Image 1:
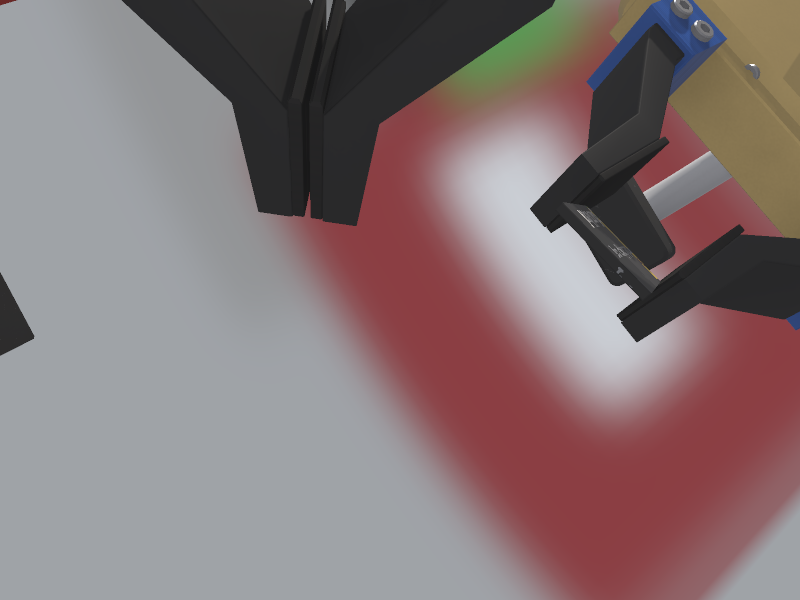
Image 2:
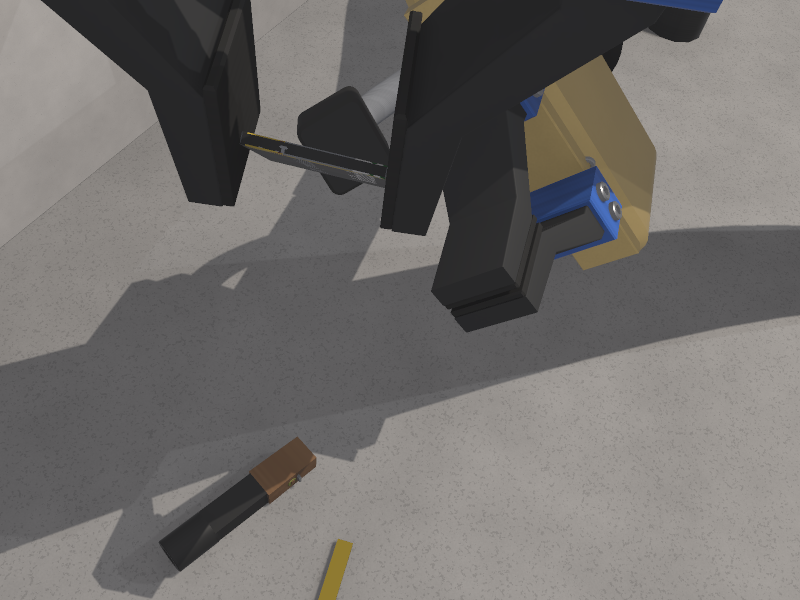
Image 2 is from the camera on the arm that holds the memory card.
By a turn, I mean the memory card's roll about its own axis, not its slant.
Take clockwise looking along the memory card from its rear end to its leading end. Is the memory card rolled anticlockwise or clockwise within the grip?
clockwise
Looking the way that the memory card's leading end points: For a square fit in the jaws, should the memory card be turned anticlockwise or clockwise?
anticlockwise
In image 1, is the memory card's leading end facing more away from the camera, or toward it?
toward
